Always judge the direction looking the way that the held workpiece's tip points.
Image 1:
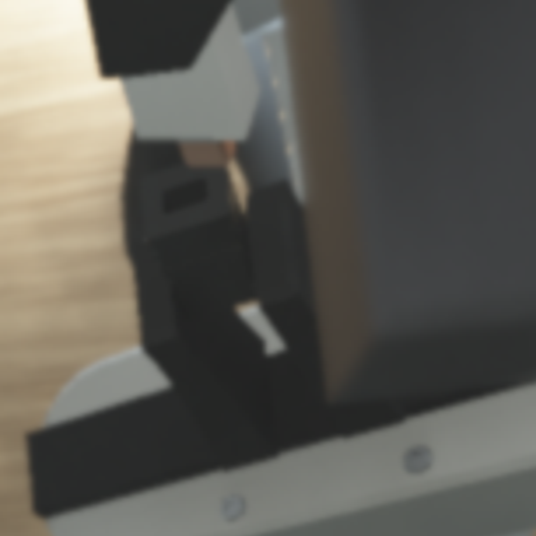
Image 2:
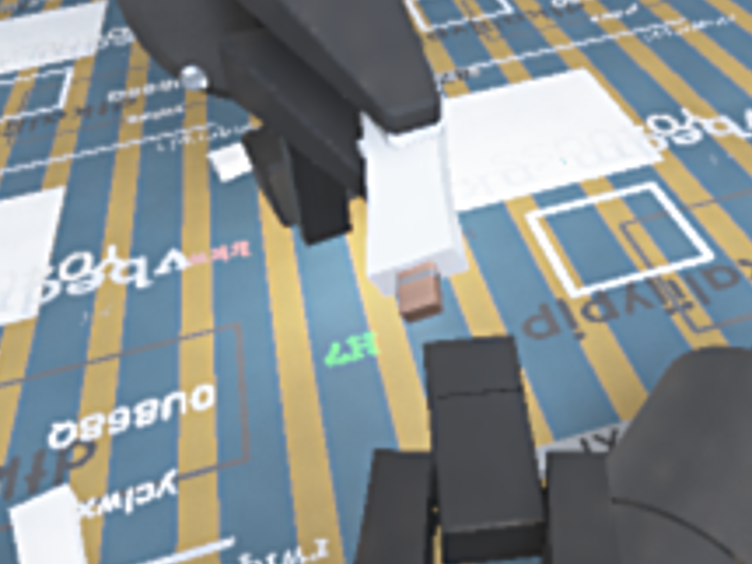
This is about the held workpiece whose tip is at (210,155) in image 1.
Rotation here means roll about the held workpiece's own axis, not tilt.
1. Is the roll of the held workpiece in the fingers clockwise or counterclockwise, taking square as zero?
clockwise
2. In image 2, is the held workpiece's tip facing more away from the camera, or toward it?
toward
